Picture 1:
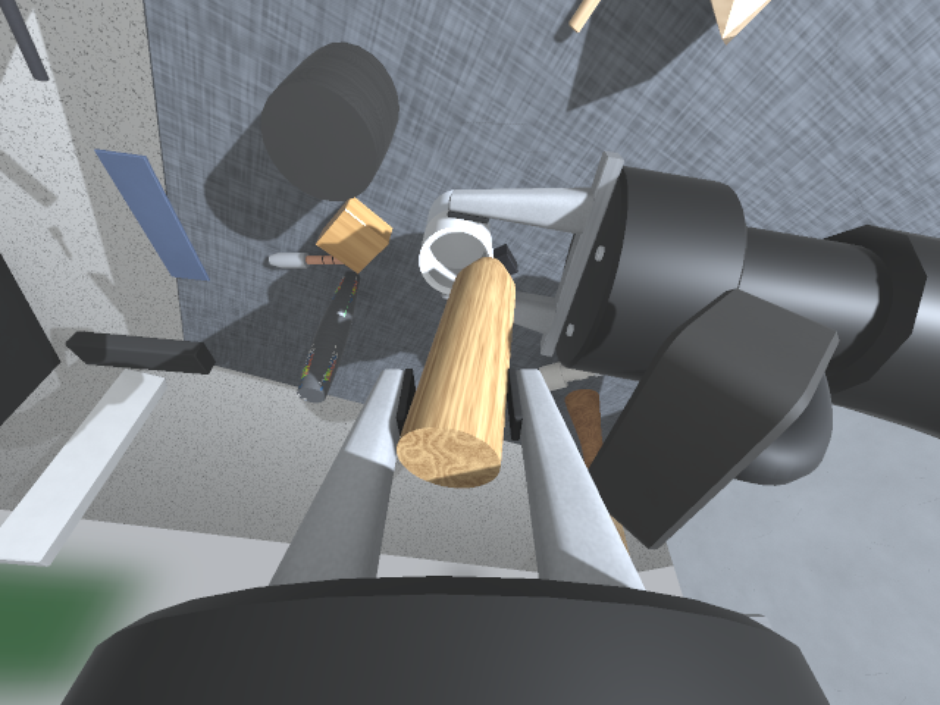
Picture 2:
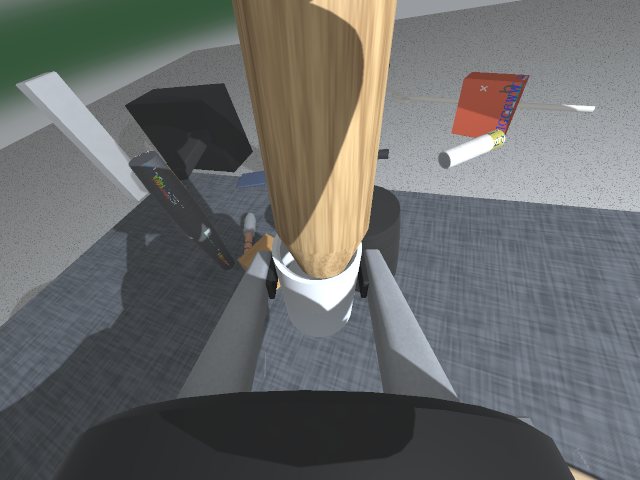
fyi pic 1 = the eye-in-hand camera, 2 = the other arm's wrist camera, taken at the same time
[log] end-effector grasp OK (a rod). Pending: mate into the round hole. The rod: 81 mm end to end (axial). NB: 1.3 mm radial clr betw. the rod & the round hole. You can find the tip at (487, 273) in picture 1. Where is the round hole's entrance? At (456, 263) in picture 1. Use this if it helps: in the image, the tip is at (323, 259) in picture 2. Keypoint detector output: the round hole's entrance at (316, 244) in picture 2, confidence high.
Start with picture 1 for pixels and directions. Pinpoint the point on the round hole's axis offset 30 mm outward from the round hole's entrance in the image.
(454, 306)

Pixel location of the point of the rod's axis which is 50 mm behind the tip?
(469, 361)

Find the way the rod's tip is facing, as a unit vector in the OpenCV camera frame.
[0.15, -0.64, 0.75]

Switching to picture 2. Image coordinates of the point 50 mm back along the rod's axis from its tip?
(314, 8)

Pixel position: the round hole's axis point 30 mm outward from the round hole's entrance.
(313, 165)

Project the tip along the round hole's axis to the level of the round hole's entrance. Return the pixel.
(323, 276)

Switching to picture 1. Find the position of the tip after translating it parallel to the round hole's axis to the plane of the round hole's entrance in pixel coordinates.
(487, 262)

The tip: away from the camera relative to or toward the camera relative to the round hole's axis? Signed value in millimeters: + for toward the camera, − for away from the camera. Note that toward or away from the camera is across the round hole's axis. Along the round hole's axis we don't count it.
0

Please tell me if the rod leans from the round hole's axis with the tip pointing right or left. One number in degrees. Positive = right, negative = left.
8

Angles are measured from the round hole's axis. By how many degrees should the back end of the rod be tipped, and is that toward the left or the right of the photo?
8°, toward the right.

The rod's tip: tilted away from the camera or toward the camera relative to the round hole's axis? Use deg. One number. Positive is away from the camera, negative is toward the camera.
1
